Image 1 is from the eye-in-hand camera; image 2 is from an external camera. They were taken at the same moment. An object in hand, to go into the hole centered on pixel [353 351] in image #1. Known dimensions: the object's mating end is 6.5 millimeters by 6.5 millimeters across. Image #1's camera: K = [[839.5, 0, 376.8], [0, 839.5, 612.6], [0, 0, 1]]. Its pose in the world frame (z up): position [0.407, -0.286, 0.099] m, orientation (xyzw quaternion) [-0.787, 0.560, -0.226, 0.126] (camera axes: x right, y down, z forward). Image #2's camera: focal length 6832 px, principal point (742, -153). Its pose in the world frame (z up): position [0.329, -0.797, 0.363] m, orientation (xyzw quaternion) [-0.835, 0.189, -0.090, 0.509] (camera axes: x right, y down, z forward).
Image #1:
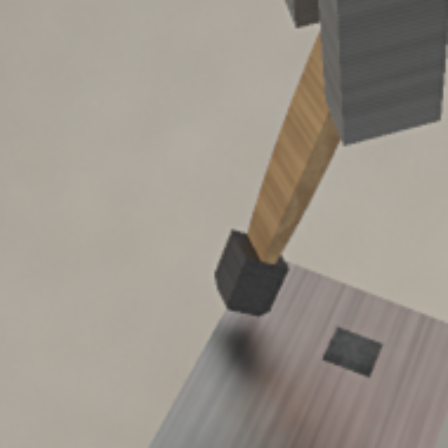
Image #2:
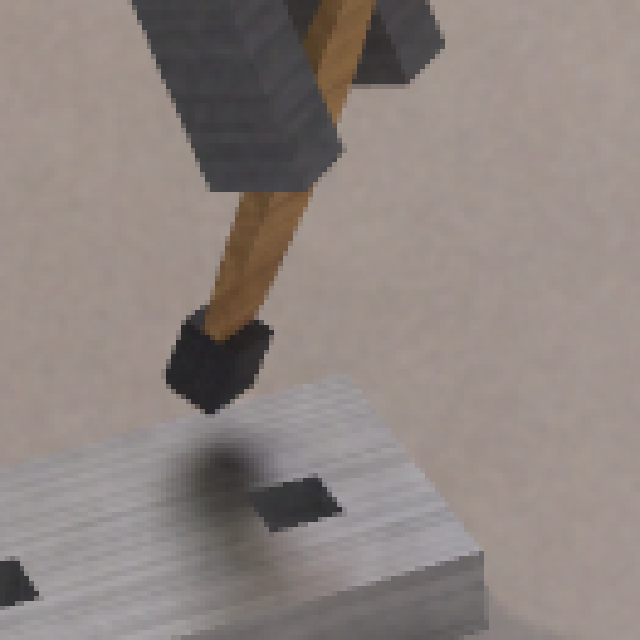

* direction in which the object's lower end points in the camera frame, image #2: [-0.32, 0.81, 0.49]
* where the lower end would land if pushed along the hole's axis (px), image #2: (206, 424)
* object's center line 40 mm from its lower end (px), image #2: (326, 60)
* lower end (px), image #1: (238, 302)
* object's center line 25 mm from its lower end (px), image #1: (312, 127)
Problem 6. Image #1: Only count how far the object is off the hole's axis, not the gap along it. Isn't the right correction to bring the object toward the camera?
Yes
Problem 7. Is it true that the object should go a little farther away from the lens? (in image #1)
No
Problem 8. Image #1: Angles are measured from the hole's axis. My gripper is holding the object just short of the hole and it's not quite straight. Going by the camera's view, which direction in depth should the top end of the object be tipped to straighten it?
Toward the camera
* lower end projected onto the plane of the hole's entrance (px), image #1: (236, 321)
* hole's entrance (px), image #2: (294, 503)
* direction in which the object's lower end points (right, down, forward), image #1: [-0.47, 0.61, 0.64]
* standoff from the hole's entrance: 3.5 mm
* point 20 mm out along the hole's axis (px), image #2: (278, 322)
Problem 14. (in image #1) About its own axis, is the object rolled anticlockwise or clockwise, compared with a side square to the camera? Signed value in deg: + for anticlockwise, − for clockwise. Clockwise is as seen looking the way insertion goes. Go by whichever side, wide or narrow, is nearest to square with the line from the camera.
30
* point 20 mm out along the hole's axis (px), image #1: (383, 236)
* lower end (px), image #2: (204, 393)
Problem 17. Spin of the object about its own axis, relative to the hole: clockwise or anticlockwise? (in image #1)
anticlockwise
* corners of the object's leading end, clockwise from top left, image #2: (170, 389), (198, 370), (237, 397), (210, 416)
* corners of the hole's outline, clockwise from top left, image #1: (336, 326), (383, 343), (369, 377), (321, 359)
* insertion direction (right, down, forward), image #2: [0.04, 0.88, 0.47]
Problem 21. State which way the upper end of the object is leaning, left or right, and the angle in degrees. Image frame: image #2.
Right, 21 degrees
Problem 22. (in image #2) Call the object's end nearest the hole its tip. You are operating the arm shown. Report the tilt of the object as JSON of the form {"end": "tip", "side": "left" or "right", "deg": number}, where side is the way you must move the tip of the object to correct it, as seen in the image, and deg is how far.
{"end": "tip", "side": "right", "deg": 21}
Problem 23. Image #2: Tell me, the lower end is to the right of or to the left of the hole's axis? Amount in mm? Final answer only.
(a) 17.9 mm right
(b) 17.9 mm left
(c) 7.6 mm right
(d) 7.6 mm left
d
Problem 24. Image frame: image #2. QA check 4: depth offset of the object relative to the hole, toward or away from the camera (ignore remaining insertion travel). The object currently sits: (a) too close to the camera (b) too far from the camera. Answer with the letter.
b
